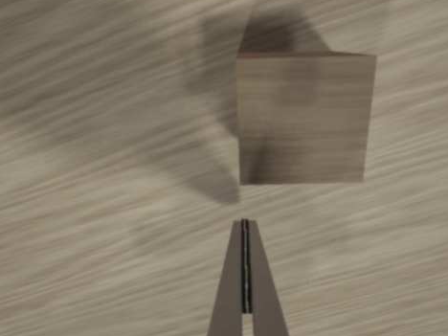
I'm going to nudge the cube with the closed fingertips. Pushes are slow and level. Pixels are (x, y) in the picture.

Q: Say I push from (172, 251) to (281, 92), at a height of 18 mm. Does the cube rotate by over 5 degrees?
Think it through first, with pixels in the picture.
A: In the picture, it goes mostly up.
The center of mass is at (292, 109).
The push's line passes left of the center of mass.
Pushing up, left of the center of mass, turns it clockwise.
Answer: Yes
